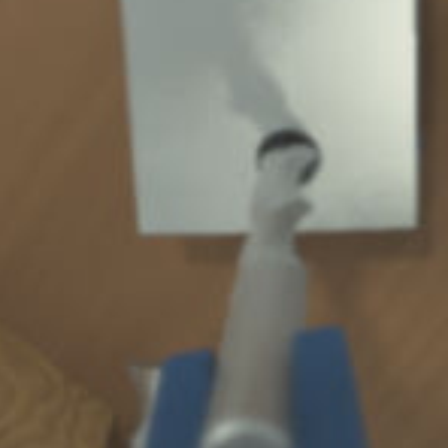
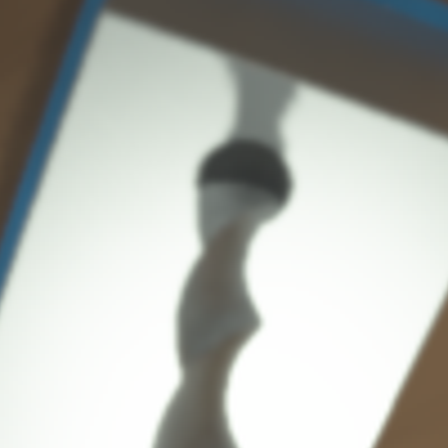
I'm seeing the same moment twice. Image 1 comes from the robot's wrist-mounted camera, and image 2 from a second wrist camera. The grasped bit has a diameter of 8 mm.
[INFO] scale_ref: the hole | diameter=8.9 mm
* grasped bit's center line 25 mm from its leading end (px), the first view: (279, 226)
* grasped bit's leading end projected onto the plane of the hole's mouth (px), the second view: (240, 191)
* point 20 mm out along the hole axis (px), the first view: (287, 220)
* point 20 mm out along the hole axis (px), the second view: (223, 283)
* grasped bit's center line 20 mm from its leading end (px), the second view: (220, 316)

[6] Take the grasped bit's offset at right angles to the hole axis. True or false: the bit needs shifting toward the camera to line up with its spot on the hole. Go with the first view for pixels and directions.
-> False
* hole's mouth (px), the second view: (244, 183)

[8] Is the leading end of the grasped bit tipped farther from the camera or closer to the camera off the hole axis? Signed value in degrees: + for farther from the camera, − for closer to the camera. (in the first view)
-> 4

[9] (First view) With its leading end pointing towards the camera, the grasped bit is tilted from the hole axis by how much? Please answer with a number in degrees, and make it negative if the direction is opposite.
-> -4
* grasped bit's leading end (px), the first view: (288, 158)
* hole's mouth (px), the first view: (288, 159)
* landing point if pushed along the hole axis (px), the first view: (288, 153)

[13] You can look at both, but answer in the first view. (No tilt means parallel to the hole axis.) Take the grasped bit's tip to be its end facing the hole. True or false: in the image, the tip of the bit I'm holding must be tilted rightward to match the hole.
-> False
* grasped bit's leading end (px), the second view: (238, 200)

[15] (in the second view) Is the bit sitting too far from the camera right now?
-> Yes

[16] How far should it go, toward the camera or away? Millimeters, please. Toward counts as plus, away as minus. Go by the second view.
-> +0.9 mm
